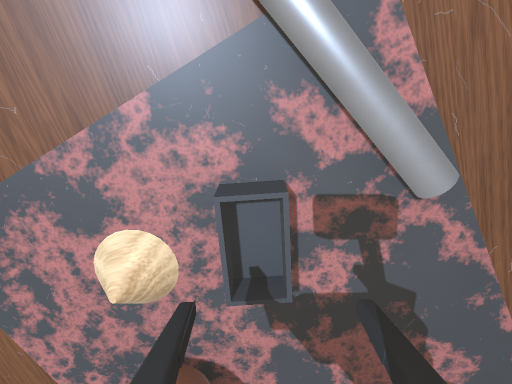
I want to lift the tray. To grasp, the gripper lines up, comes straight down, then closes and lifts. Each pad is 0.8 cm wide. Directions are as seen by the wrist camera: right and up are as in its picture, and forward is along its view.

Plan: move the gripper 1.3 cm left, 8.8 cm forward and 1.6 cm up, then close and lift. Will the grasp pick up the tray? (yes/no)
yes
